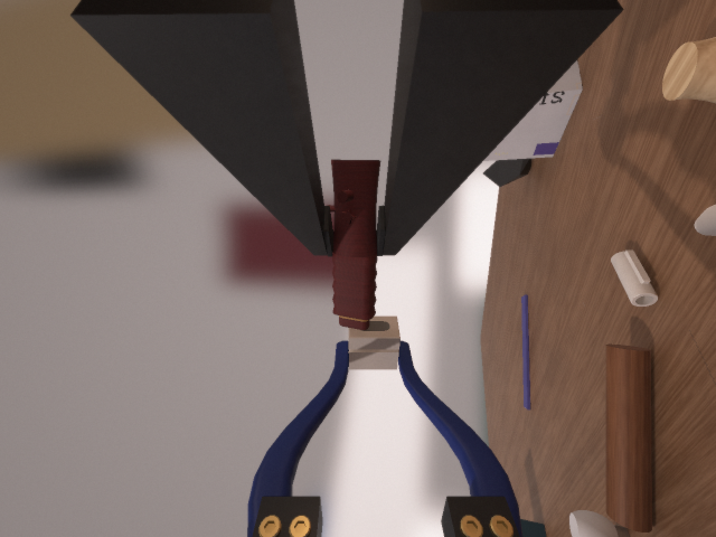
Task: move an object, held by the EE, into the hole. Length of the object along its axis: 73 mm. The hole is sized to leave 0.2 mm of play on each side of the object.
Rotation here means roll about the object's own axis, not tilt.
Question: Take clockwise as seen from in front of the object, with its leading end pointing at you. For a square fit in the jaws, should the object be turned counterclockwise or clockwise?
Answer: clockwise
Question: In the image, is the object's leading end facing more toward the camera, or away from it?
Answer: away
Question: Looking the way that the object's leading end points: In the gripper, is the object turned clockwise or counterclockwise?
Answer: clockwise
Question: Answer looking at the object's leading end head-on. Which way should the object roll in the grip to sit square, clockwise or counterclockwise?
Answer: clockwise
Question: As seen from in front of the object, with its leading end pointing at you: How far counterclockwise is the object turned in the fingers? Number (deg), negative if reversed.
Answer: +19
